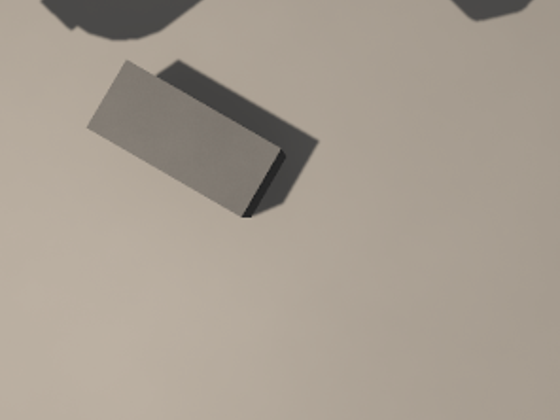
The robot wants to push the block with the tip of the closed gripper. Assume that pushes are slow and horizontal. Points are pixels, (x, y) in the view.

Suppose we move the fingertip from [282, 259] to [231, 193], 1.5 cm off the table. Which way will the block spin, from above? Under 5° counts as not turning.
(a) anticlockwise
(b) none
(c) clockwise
b
